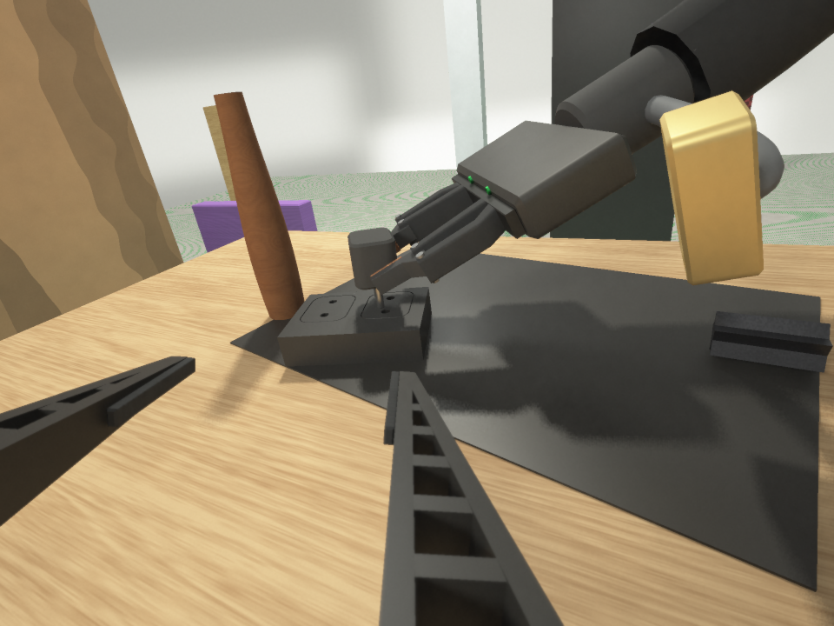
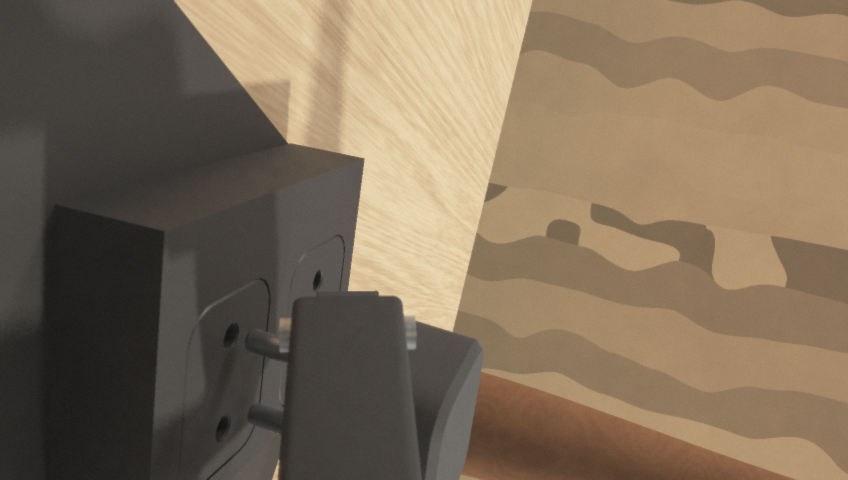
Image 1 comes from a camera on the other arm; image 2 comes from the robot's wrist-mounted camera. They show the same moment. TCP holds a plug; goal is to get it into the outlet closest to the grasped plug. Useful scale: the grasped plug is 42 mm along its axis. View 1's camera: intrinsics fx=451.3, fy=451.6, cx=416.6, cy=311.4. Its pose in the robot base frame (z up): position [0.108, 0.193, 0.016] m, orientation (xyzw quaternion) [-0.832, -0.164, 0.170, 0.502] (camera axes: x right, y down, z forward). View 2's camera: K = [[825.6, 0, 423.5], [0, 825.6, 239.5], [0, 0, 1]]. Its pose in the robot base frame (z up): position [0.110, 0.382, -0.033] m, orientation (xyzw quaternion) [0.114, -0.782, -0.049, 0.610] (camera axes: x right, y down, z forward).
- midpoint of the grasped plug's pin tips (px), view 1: [379, 301]
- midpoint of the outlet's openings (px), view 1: [388, 304]
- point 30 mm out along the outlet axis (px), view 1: [380, 259]
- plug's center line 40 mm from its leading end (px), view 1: [370, 239]
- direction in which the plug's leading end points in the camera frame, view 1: [0.10, 0.91, 0.40]
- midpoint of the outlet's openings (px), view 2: [227, 383]
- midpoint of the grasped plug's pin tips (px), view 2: [250, 376]
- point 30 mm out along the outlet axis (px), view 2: [374, 426]
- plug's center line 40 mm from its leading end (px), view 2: [443, 443]
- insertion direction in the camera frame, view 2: [-0.94, -0.22, 0.25]
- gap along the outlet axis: 2 mm
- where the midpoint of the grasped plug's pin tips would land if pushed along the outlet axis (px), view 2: [241, 374]
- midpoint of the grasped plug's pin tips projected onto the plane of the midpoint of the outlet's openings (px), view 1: [380, 304]

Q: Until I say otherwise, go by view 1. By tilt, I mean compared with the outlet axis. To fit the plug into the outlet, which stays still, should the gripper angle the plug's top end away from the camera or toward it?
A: Angle the top end 2 degrees toward the camera.

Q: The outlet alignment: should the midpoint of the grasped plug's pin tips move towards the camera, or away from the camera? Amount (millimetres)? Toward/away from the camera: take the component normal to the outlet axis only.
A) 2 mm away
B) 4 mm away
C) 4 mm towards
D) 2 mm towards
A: D

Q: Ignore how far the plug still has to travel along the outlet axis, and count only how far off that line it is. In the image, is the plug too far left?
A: Yes

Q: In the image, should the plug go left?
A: No

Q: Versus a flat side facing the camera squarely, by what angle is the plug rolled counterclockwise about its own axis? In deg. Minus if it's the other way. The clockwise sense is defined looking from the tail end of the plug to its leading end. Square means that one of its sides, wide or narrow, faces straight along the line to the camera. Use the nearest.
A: 2

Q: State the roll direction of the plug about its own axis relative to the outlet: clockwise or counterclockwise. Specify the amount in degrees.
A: counterclockwise, 16 degrees

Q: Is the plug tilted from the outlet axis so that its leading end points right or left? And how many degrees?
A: left, 1 degree

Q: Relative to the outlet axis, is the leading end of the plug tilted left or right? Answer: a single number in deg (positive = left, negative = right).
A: 1
